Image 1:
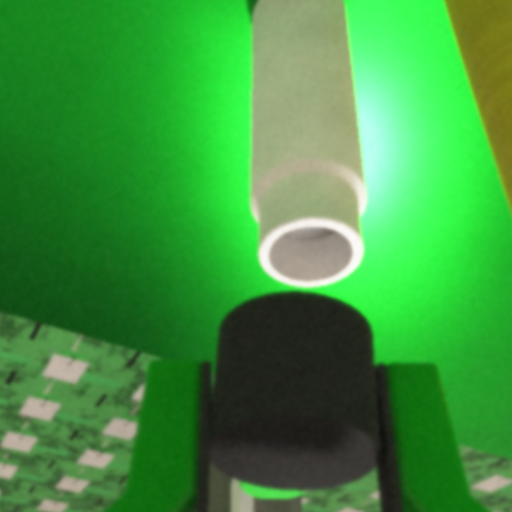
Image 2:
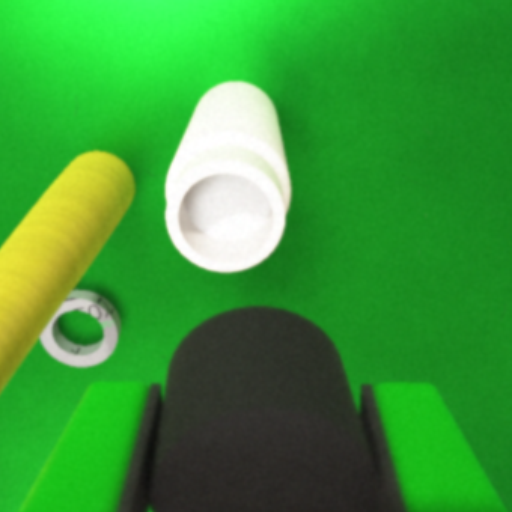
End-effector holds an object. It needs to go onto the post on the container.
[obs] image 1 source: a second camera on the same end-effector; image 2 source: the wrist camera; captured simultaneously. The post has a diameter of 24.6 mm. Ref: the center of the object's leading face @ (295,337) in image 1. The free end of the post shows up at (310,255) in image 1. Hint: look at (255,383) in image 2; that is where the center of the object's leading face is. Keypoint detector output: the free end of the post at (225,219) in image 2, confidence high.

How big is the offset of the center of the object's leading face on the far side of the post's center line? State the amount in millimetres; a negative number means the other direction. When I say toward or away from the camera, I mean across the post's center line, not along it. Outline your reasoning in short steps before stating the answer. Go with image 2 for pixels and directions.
Image 2: leading end at (255,383), post at (225,219)
Image 1: leading end at (295,337), post at (310,255)
Let g be the gap along the axis, d the offset away from image 2's camera, and s the offset to the right in image 2
s ≈ 6.7 mm
In image 2 it looks 26.4 mm out along the axis: 0.35 g + 0.93 d - 0.07 s = 26.4
In image 1 it looks 15.4 mm out along the axis: 0.76 g - 0.64 d - 0.12 s = 15.4
Solving: g = 34.7 mm, d = 15.8 mm
Final answer: 15.8
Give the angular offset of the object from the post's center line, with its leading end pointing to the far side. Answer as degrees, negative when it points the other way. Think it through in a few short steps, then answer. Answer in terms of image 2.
If it were straight, the object would be seen about 35° from end-on
It's seen about 36° from end-on
Its rear end leans 36 - 35 = 1° to the far side, so its leading end points to the near side
Final answer: -1
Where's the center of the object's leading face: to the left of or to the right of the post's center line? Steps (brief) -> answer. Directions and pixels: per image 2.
Leading end at (255,383), post at (225,219)
Gap along the axis ≈ 34.6 mm
Pushed straight on, it lands at (254,288)
Its miss has a component of 31.6 px right
Scale that way ≈ 4.72 px/mm
Offset = 31.6 / 4.72 = 6.7 mm
Final answer: Right
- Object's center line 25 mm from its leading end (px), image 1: (292,456)
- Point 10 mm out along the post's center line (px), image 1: (312,288)
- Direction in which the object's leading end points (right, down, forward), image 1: [0.06, -0.83, 0.55]
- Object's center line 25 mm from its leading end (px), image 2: (265,501)
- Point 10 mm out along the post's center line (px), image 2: (223,237)
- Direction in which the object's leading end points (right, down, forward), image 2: [-0.03, -0.37, 0.93]
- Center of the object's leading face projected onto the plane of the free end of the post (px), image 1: (291,206)
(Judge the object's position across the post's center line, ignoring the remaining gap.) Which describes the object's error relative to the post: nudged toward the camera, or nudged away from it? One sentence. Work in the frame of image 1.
It's nudged toward the camera.
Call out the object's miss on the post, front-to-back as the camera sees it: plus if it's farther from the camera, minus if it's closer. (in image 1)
-16.6 mm
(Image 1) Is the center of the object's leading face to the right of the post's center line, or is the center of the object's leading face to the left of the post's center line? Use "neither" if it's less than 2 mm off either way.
Left
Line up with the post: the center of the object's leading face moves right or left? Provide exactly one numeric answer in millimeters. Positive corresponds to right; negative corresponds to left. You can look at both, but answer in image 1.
4.0
